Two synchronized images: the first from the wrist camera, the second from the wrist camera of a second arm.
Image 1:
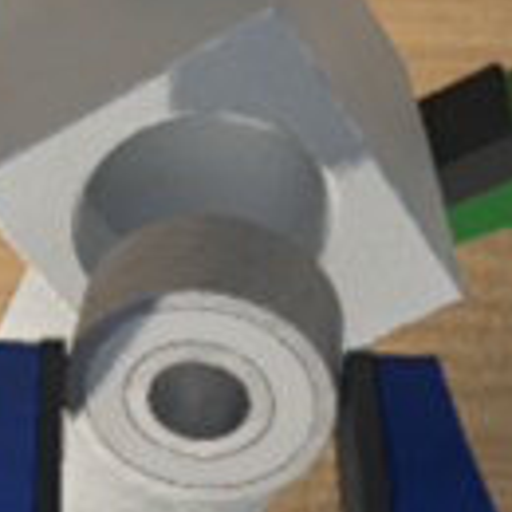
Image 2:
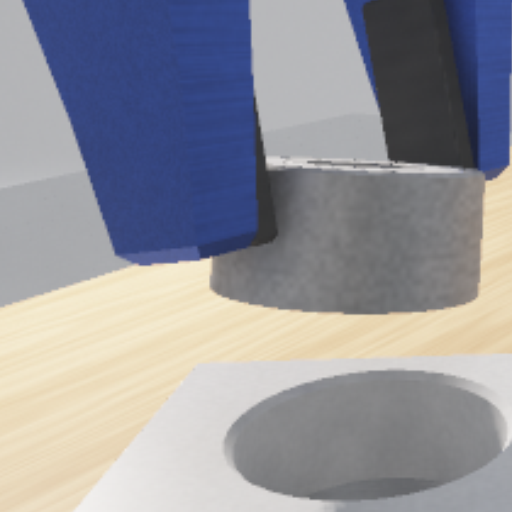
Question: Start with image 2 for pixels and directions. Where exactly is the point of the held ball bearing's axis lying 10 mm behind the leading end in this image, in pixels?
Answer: (354, 170)
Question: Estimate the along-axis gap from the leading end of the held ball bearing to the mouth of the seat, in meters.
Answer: 0.0117 m
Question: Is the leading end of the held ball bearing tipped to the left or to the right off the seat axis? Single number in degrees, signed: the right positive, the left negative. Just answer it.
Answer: -6
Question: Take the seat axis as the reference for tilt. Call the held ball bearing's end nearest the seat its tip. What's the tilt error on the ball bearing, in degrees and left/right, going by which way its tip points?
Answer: 6° left
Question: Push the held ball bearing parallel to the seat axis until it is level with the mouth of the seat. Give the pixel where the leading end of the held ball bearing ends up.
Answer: (351, 420)
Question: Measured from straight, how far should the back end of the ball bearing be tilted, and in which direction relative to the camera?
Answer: 6°, toward the camera
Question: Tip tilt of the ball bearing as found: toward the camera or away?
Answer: As found, the tip is tilted 6° toward the camera.
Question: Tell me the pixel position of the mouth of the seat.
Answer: (372, 425)
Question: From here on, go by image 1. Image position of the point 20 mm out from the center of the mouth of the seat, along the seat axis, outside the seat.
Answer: (215, 364)
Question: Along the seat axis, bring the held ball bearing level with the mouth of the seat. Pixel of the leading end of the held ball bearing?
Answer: (206, 246)
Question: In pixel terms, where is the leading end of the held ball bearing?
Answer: (211, 324)
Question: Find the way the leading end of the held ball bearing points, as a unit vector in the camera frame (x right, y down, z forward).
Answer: [0.16, -0.62, 0.77]
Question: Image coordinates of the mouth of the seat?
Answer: (205, 226)
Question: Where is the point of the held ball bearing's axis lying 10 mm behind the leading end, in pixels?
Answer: (199, 397)
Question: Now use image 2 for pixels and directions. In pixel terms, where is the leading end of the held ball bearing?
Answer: (346, 286)
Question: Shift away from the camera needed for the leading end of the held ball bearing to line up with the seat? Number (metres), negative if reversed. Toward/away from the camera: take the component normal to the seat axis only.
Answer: -0.0014
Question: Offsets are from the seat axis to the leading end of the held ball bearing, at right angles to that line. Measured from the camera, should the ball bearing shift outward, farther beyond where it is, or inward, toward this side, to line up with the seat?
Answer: Inward
